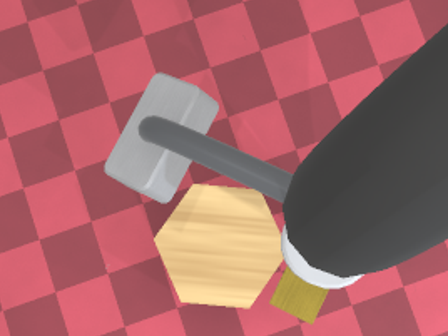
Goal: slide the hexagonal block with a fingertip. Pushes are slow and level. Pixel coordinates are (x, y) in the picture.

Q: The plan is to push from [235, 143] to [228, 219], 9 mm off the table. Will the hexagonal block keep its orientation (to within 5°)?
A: Yes.

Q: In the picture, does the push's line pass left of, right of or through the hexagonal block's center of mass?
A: Through it

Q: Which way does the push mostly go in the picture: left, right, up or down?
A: down
